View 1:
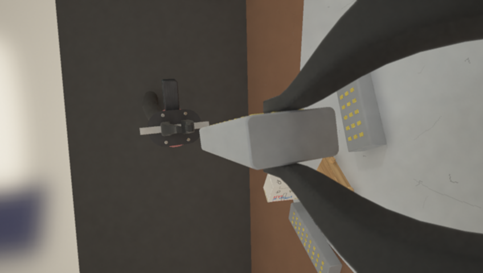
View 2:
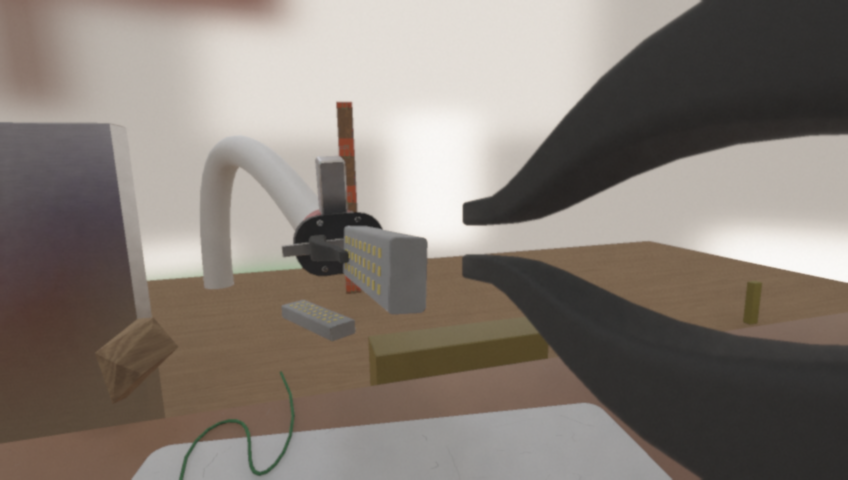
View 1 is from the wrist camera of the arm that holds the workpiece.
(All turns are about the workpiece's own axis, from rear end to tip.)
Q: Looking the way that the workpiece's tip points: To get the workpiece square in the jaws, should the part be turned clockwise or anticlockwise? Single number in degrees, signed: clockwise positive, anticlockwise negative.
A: 7.2
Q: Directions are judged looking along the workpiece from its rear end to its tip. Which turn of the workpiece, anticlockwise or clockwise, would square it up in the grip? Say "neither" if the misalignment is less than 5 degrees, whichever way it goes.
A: Clockwise
